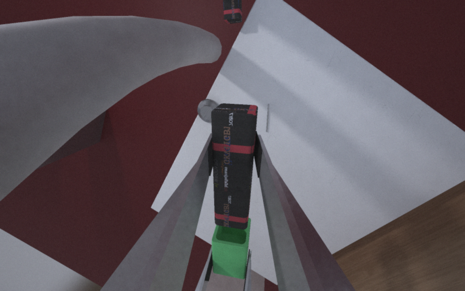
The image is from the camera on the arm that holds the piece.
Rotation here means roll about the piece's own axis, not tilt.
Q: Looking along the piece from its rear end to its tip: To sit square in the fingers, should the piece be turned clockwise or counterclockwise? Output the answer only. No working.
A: counterclockwise
